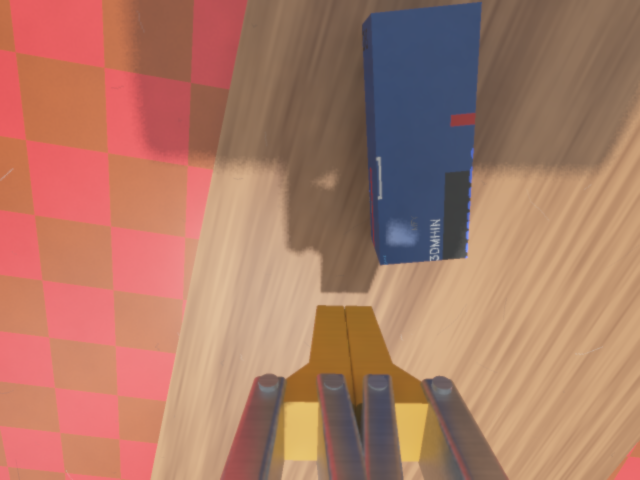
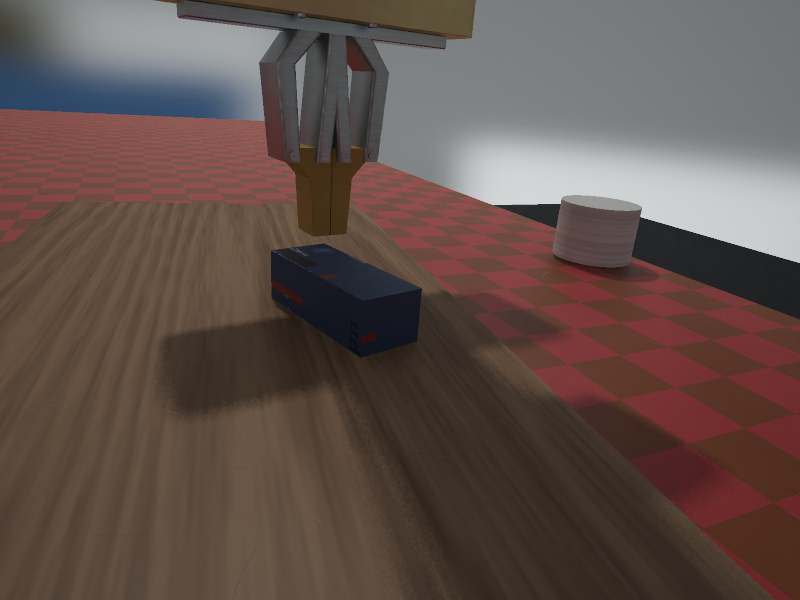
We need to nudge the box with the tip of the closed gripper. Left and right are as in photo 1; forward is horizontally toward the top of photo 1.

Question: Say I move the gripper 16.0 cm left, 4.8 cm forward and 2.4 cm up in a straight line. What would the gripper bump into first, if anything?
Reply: Nothing
